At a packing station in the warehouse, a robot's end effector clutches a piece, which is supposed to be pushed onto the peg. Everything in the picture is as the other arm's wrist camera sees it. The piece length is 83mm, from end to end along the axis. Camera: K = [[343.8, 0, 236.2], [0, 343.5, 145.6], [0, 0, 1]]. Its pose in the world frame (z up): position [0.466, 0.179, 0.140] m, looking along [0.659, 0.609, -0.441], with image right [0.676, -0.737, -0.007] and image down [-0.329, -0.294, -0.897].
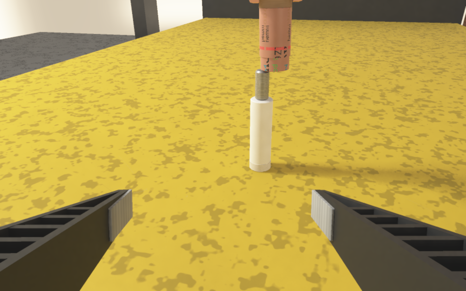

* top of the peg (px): (262, 70)
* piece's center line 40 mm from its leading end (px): (275, 8)
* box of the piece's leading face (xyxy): [260, 66, 289, 71]
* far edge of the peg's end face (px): (262, 68)
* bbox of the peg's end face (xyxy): [256, 68, 268, 71]
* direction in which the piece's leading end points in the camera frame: [0.03, 0.91, 0.41]
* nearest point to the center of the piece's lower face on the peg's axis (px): (262, 68)
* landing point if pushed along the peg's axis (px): (274, 70)
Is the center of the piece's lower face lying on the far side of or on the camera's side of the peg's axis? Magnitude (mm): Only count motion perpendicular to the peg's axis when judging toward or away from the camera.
Hard to tell from this view: probably between 11.0 mm to the camera's side and 1.0 mm to the far side. I'd look again from closer, or from another side.
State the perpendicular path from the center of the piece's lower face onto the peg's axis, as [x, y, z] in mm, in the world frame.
[-4.6, 7.4, 0.0]
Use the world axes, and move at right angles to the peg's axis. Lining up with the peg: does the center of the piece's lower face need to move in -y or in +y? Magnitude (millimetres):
+y, 7.4 mm
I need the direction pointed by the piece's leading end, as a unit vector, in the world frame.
[-0.01, -0.04, -1.00]
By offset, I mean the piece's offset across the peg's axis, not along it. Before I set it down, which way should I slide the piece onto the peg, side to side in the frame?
Left
